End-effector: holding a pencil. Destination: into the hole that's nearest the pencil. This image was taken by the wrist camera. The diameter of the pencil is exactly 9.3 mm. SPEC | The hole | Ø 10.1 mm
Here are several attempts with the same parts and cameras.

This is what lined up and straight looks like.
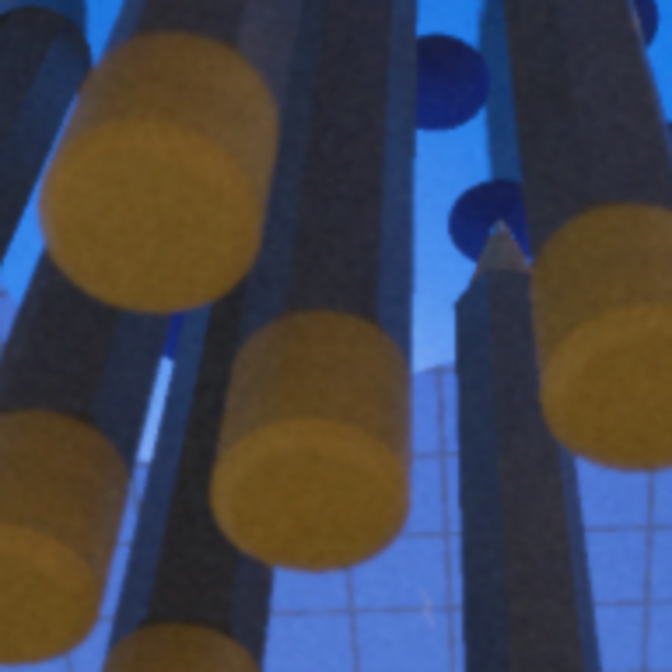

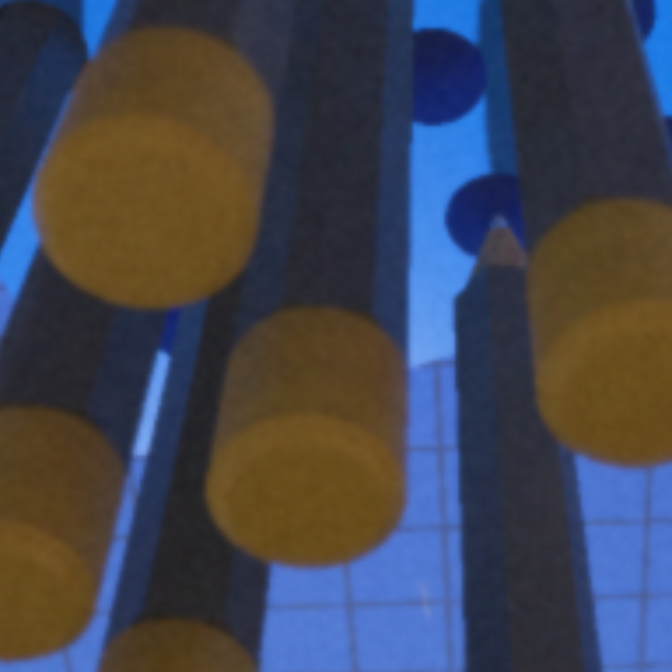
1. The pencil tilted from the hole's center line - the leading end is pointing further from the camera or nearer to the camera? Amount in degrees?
0 deg
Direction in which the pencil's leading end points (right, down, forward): [0.00, -0.52, 0.86]

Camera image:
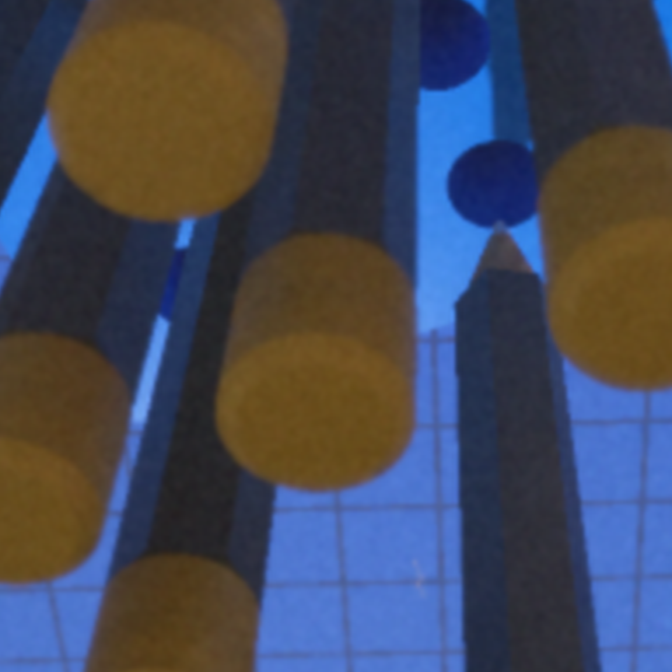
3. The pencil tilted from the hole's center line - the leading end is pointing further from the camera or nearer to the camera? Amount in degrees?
0 deg
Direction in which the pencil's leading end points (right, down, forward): [0.00, -0.51, 0.86]

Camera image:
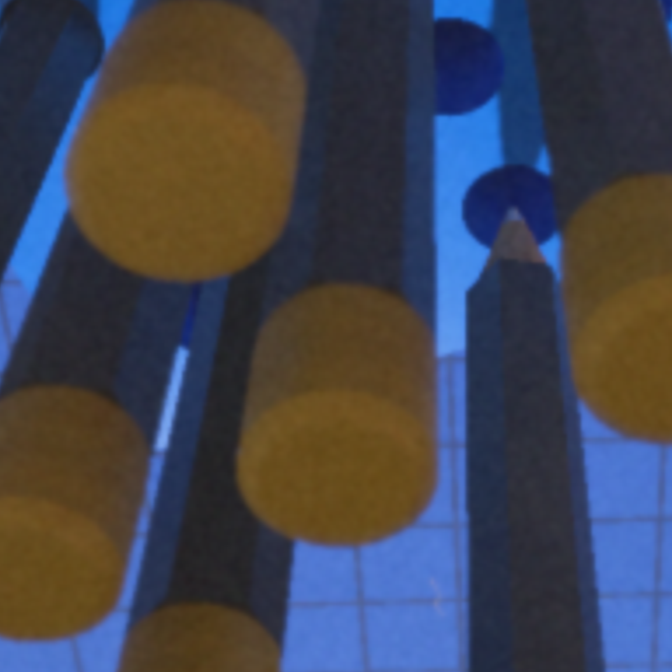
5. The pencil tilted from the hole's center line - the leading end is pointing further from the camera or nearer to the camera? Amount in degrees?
Nearer, 1 deg
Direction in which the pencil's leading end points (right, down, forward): [0.02, -0.53, 0.85]

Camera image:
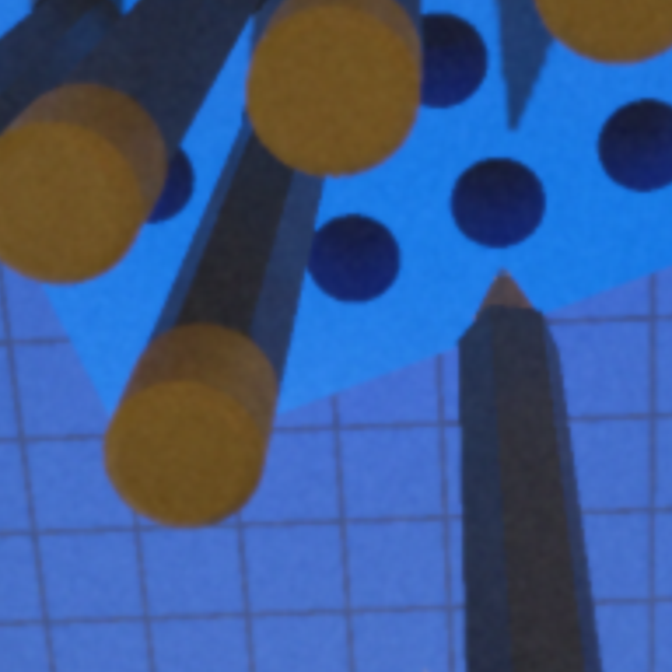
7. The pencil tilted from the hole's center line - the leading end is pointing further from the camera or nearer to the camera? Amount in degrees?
Nearer, 7 deg
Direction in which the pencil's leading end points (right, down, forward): [0.01, -0.43, 0.90]
